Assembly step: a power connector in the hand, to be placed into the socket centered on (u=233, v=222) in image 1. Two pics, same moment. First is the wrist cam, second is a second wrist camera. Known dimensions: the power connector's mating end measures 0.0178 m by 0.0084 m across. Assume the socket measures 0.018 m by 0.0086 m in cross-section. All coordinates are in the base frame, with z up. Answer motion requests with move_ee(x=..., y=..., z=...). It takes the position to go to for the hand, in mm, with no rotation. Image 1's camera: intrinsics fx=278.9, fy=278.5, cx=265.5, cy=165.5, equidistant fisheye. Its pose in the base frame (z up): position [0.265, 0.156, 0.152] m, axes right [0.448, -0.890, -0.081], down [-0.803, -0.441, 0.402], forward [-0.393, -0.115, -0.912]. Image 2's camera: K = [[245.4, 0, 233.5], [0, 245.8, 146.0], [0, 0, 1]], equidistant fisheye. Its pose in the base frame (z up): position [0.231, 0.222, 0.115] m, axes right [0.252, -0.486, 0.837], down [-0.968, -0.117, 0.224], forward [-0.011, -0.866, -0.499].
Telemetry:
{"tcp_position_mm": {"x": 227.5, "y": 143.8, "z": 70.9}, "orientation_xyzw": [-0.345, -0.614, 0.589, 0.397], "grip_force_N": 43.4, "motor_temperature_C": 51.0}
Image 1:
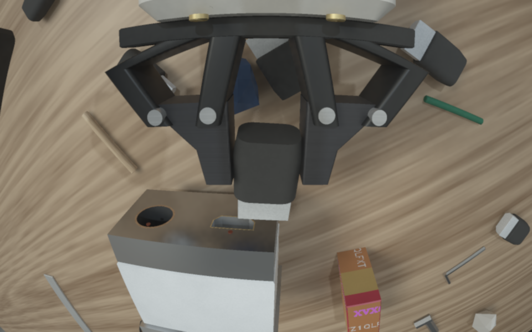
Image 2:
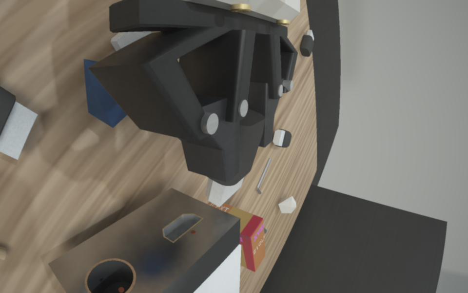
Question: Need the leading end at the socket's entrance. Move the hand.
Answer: move_ee(x=208.4, y=150.0, z=59.1)

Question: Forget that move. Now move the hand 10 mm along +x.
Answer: move_ee(x=237.5, y=143.8, z=70.9)
